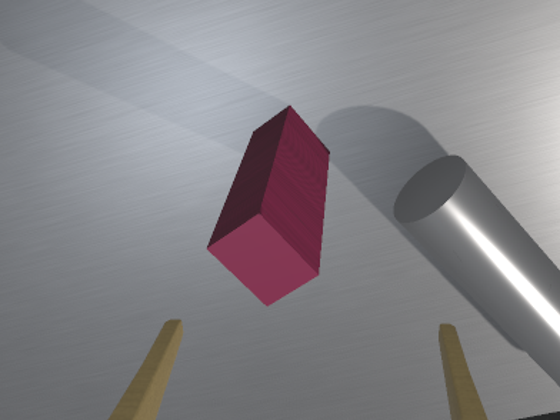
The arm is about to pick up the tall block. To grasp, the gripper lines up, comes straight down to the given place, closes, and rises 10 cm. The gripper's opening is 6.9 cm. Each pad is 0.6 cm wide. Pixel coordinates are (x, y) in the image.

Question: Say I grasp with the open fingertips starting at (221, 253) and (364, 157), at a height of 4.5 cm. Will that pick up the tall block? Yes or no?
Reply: Yes
